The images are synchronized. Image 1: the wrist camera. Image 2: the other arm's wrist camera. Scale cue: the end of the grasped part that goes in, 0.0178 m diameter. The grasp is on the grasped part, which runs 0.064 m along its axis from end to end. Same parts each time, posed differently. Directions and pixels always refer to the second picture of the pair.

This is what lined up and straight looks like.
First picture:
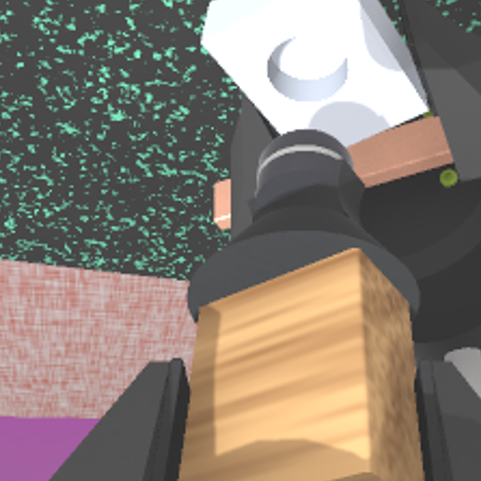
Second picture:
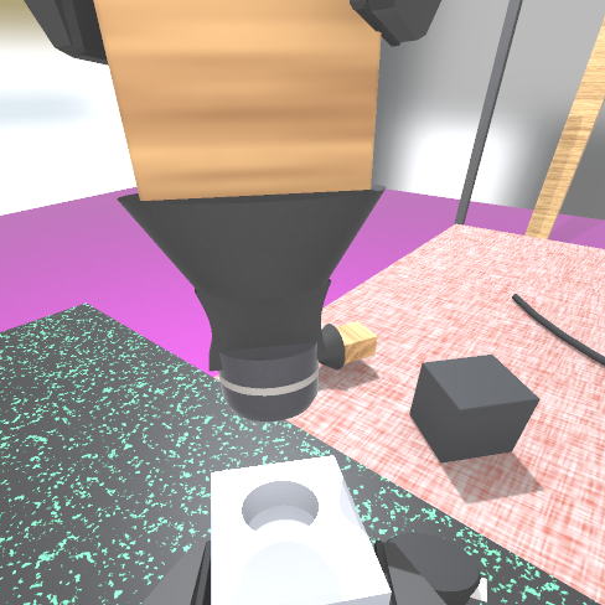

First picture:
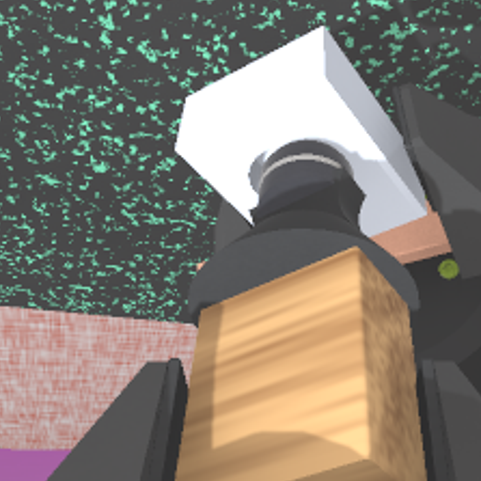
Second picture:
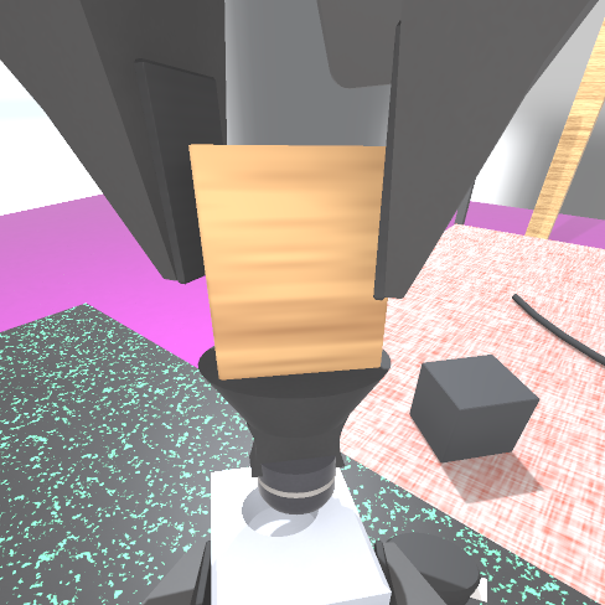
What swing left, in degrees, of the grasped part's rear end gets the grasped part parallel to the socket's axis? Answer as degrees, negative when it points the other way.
1
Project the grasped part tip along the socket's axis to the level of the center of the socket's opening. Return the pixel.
(297,498)

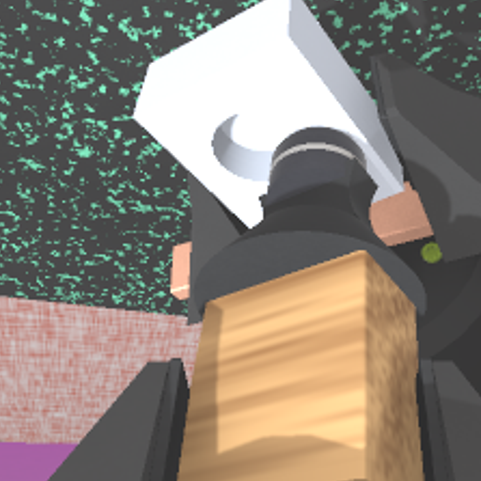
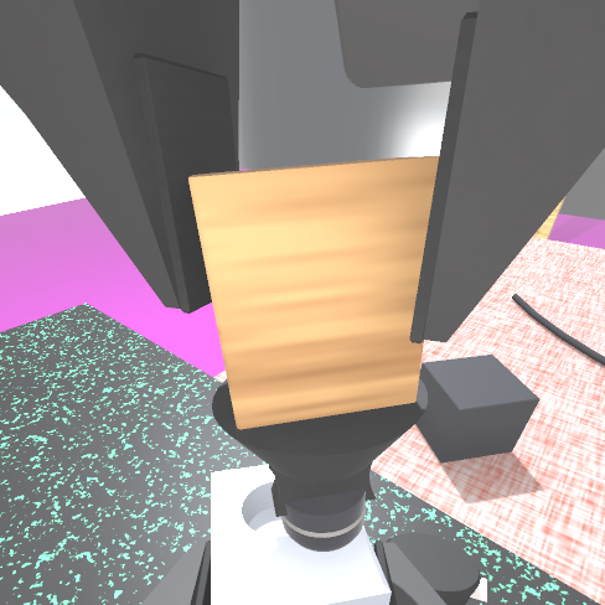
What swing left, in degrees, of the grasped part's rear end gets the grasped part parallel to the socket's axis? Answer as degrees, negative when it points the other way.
-2
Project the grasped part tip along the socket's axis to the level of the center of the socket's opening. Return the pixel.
(323,524)

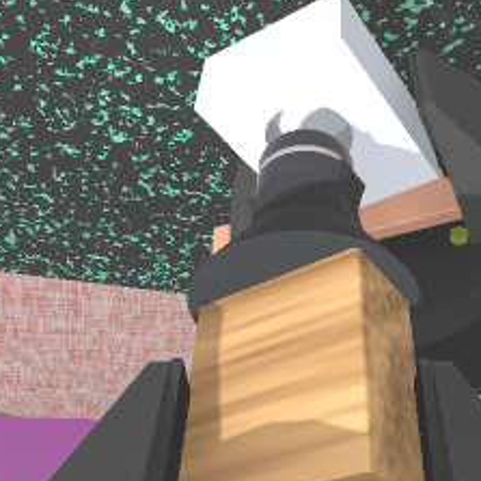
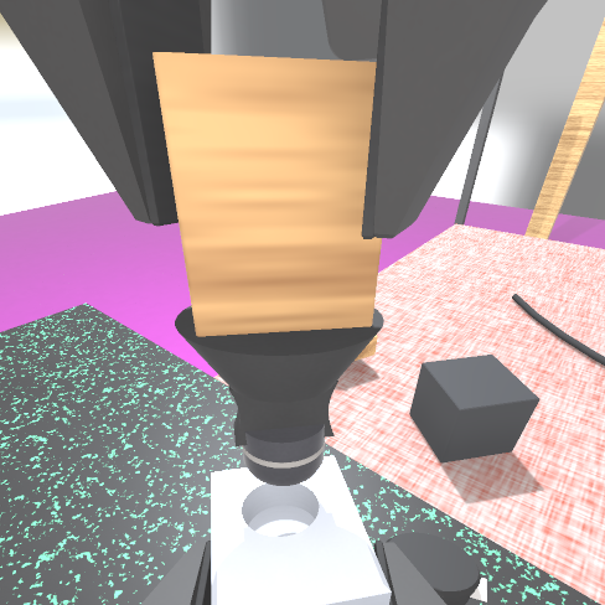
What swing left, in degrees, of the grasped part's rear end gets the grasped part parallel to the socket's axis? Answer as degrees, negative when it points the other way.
2
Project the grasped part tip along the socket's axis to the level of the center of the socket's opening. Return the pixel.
(286,495)
